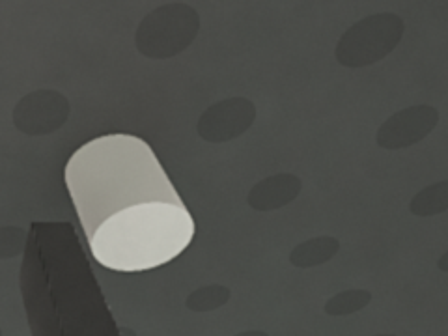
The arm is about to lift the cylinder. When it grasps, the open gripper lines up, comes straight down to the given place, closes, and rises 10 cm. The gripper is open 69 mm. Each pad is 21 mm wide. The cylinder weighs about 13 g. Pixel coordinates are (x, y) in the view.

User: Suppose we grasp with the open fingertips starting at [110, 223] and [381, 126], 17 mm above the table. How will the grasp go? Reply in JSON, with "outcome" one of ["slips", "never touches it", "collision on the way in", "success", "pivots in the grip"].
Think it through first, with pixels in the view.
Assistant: Way in: a finger hits the cylinder at [93, 235].
Answer: {"outcome": "collision on the way in"}
